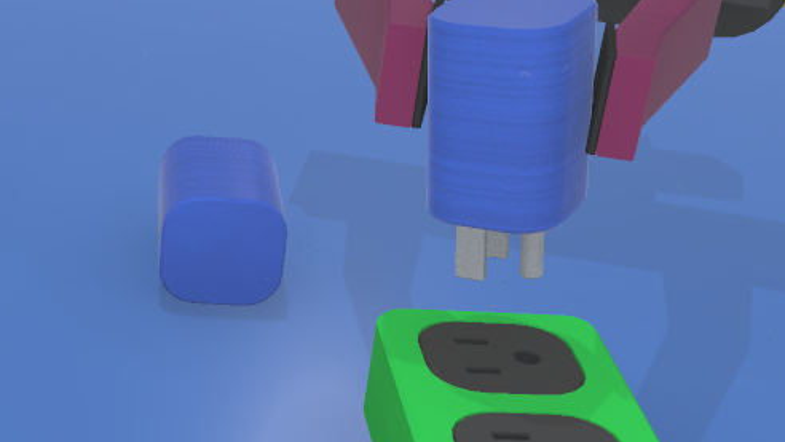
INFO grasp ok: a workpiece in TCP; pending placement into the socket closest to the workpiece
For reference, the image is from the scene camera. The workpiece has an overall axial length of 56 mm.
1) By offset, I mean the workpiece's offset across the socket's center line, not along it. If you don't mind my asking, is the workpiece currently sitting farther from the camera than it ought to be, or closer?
farther

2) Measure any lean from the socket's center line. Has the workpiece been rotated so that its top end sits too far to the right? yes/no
no

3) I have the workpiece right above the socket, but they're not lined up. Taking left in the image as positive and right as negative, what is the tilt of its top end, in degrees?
8°

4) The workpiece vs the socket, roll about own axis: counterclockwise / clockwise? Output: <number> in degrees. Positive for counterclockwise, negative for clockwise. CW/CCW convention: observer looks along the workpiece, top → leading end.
-34

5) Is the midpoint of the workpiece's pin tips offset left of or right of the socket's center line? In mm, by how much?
left, 3 mm
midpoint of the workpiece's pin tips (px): [504, 271]
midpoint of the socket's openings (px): [500, 356]
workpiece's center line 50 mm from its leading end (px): [512, 38]
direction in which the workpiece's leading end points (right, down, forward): [0.06, 0.87, 0.48]
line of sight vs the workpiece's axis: 66°

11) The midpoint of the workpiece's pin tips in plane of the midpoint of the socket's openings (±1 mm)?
no
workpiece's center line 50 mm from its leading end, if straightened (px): [549, 42]
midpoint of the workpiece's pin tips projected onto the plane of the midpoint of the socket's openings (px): [492, 334]
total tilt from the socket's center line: 8°
